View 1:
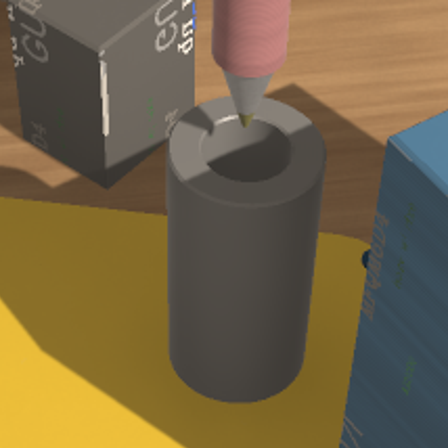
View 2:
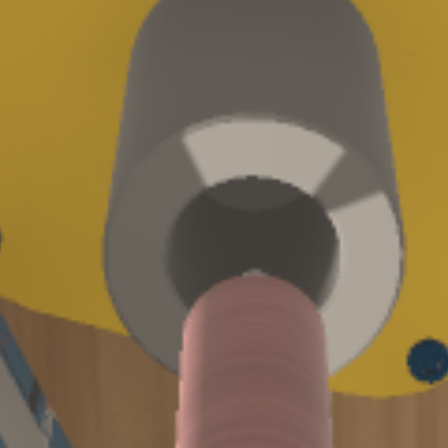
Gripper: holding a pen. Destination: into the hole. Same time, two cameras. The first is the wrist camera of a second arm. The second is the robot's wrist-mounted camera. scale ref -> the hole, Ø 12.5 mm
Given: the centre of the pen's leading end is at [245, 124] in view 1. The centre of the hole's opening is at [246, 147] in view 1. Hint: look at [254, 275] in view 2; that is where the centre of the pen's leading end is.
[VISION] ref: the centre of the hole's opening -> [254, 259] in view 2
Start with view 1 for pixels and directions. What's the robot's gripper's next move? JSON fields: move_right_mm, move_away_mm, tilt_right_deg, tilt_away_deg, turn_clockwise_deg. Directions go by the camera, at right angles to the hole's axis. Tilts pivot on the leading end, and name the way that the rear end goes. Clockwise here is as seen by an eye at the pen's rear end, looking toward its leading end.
{"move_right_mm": 0.4, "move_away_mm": 0.1, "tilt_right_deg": 0, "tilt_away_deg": 0, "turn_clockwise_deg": 0}
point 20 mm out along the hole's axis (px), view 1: [253, 21]
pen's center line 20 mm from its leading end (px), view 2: [254, 395]
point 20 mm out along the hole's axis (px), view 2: [253, 374]
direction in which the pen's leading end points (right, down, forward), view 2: [0.00, -0.37, 0.93]
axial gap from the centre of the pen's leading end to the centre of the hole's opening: 4 mm
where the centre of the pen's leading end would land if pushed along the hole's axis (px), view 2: [254, 254]
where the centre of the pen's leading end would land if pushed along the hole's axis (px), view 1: [244, 148]
